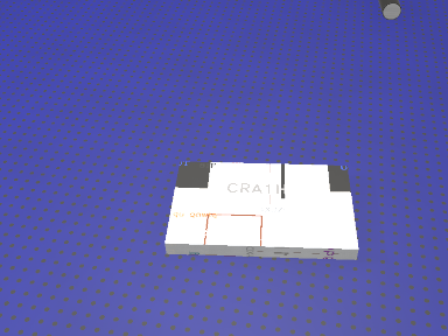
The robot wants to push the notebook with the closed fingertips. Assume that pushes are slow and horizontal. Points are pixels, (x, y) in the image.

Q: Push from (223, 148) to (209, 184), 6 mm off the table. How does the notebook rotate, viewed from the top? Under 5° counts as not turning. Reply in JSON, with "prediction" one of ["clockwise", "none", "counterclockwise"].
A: {"prediction": "counterclockwise"}
